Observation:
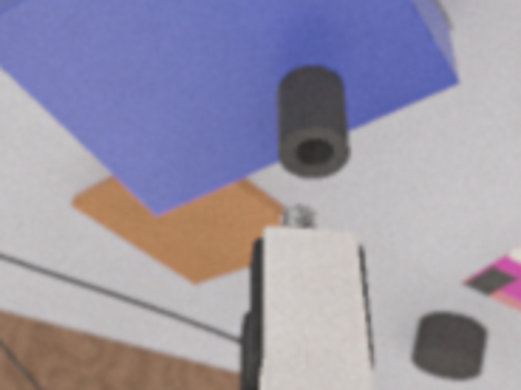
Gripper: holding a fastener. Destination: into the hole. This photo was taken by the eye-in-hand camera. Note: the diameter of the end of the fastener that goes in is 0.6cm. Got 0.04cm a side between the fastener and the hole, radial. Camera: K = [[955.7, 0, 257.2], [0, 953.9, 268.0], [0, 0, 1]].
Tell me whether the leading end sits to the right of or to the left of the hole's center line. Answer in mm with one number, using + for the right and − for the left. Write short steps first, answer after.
Leading end at [299, 215], hole at [314, 154]
Gap along the axis ≈ 16.4 mm
Pushed straight in, it lands at [297, 145]
Its miss has a component of 16.8 px to the left
Scale that way ≈ 5.73 px/mm
Offset = 16.8 / 5.73 = 2.9 mm
Answer: -2.9
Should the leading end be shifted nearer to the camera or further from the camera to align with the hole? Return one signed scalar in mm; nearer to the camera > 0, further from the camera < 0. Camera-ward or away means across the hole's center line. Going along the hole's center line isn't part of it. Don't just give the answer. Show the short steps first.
Leading end at [299, 215], hole at [314, 154]
Gap along the axis ≈ 16.4 mm
Pushed straight in, it lands at [297, 145]
Its miss has a component of 10.0 px nearer to the camera
Scale that way ≈ 4.11 px/mm
Offset = 10.0 / 4.11 = 2.4 mm
Answer: -2.4
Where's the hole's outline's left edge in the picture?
[294, 155]
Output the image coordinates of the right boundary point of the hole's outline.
[333, 153]
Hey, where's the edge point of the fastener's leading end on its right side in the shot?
[317, 215]
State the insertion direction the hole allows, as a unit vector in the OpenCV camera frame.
[0.00, -0.78, 0.62]
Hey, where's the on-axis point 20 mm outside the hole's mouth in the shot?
[318, 241]
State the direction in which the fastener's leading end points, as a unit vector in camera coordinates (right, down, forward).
[0.04, -0.71, 0.70]
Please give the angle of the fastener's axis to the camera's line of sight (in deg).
42 deg
